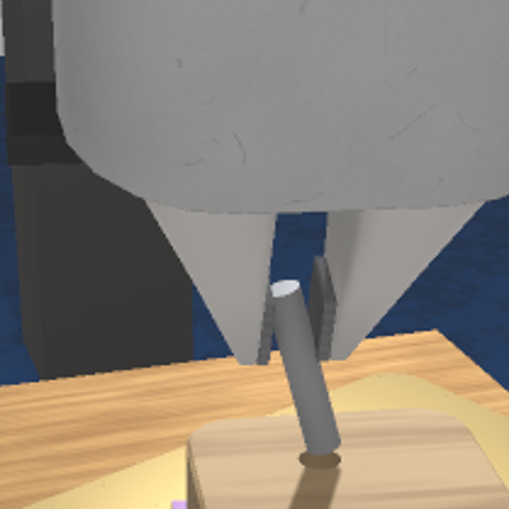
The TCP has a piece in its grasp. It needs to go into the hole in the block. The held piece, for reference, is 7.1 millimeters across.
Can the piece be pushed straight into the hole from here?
Not yet. Tilt the piece's top 15° right and 3° to the far side, pivoting on its tip. Shift the piece 0.7 mm left and 0.7 mm to the near side. Then push it straight in.

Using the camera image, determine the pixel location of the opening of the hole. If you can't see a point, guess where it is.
(319, 458)

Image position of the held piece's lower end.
(323, 445)

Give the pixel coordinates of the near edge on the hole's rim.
(319, 469)

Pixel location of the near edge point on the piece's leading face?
(323, 454)

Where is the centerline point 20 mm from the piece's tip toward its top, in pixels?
(300, 358)

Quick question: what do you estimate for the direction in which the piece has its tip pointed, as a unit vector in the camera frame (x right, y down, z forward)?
[0.25, 0.86, 0.44]

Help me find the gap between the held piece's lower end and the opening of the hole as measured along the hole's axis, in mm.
2.7

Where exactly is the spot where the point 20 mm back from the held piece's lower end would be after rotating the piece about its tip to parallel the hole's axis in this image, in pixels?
(327, 354)

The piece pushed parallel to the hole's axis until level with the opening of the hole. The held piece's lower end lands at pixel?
(323, 457)
